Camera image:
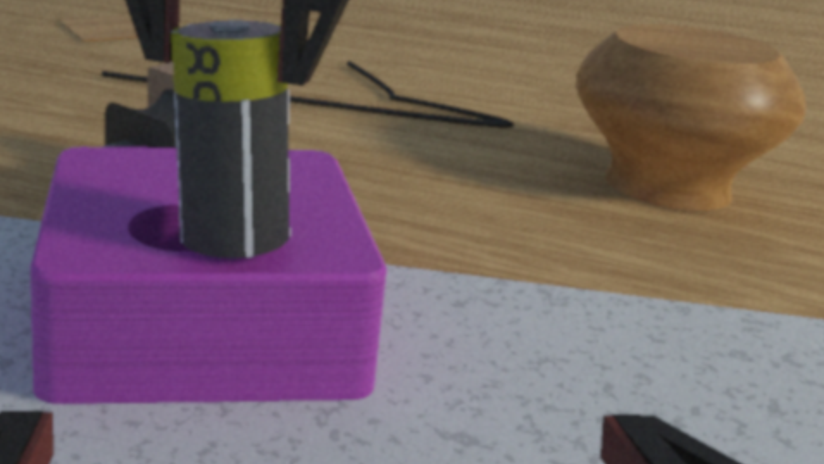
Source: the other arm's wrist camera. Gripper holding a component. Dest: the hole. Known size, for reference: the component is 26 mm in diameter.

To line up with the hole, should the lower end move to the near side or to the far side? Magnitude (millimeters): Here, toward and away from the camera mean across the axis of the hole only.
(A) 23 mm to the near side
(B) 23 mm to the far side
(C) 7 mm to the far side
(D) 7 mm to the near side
C

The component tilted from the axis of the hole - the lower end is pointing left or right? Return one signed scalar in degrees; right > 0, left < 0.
4

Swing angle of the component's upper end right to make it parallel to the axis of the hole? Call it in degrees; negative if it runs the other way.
4

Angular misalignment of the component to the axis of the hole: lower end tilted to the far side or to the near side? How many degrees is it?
4 deg to the near side

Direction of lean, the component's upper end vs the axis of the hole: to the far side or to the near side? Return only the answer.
Far side
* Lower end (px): [235, 237]
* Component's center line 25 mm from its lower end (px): [232, 136]
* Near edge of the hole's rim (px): [180, 252]
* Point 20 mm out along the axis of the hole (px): [185, 150]
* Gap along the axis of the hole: 1 mm
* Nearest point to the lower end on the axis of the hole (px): [183, 222]
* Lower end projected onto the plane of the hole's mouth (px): [235, 242]
